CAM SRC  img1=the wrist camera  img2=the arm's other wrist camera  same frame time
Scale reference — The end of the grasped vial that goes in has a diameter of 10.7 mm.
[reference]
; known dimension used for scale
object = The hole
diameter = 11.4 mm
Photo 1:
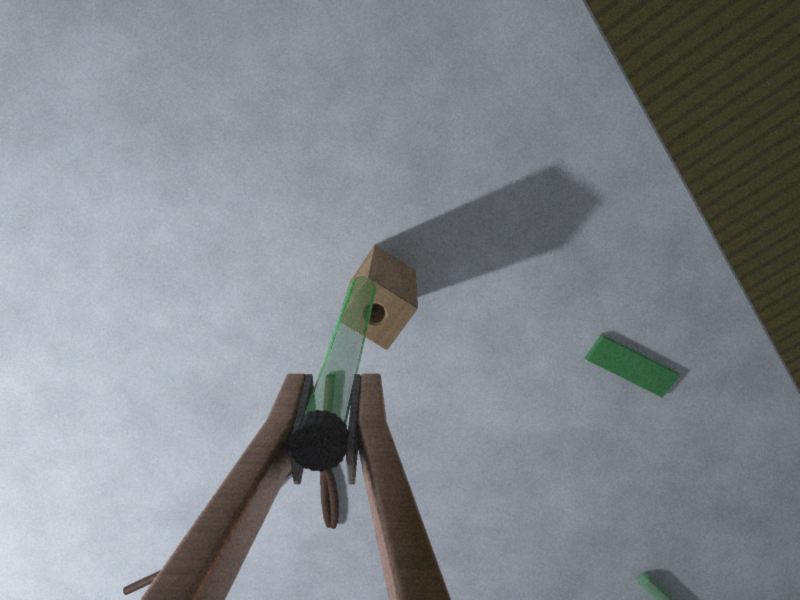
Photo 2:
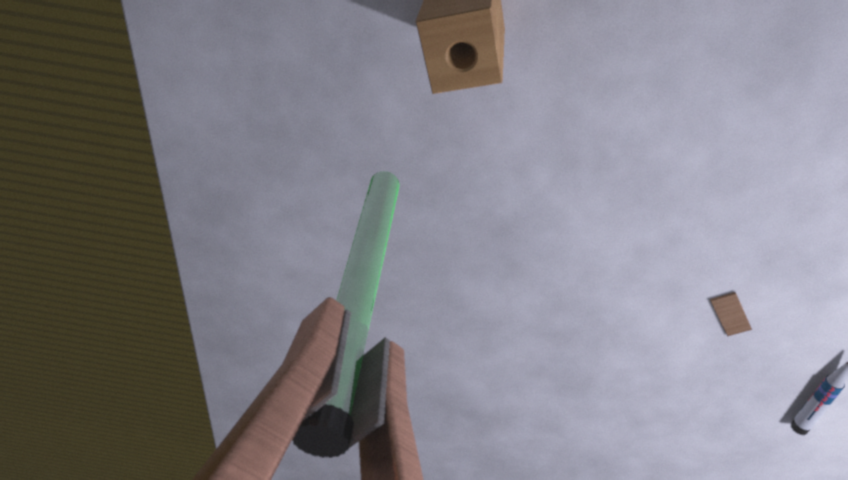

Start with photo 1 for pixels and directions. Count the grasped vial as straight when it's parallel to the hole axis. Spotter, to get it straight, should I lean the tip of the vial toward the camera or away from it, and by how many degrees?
Away from the camera, 2°
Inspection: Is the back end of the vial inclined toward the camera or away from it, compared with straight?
The back end is inclined 2° away from the camera.
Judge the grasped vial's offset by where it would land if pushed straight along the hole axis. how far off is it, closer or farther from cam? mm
closer, 34 mm
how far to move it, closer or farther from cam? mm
farther, 34 mm
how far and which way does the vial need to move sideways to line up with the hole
7 mm right
